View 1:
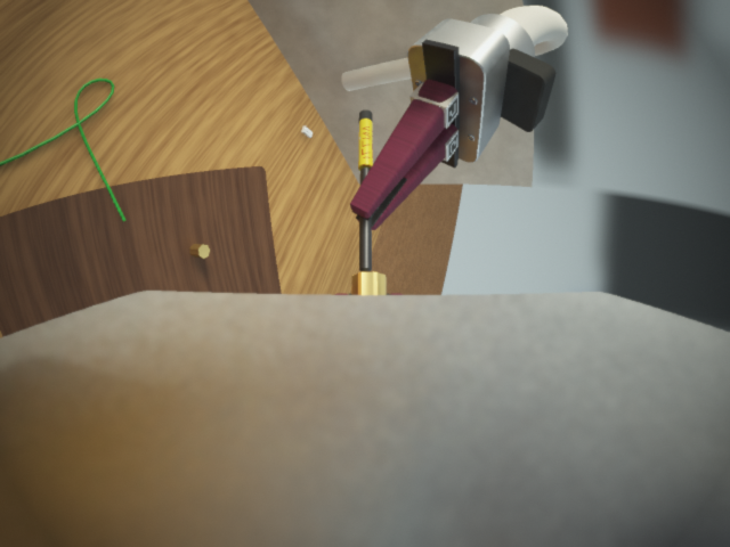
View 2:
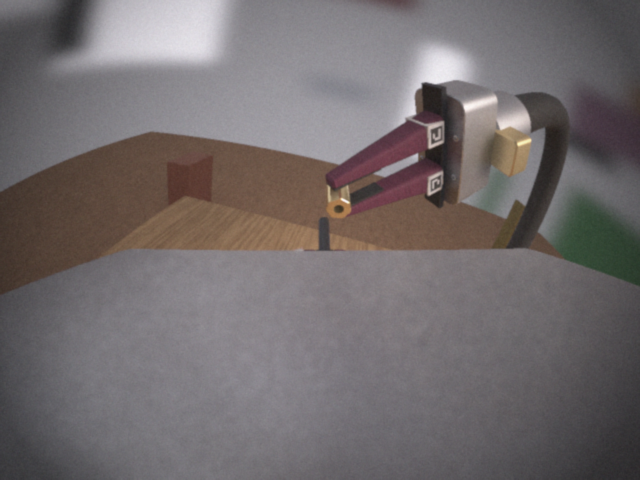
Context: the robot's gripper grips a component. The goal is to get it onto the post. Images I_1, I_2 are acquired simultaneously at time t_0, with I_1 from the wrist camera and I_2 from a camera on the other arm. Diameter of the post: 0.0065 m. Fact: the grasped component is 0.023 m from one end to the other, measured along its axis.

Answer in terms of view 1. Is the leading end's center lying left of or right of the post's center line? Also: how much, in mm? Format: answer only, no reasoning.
right, 1.7 mm
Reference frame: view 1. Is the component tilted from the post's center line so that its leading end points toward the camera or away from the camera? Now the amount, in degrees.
0 degrees
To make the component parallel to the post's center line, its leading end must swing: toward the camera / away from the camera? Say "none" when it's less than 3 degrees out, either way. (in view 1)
none
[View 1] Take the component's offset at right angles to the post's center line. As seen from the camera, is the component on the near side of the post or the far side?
near
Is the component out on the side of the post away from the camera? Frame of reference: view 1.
No
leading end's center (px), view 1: (368, 276)
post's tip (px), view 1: (365, 272)
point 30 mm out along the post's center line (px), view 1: (365, 331)
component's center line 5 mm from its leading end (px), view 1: (368, 286)
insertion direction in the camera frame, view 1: [0.00, -0.95, 0.31]
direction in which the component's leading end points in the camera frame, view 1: [0.00, -0.95, 0.31]
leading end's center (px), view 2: (338, 209)
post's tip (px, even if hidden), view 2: (323, 219)
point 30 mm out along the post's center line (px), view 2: (323, 191)
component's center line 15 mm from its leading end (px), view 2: (337, 194)
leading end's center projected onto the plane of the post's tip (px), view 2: (339, 214)
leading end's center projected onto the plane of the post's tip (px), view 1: (368, 266)
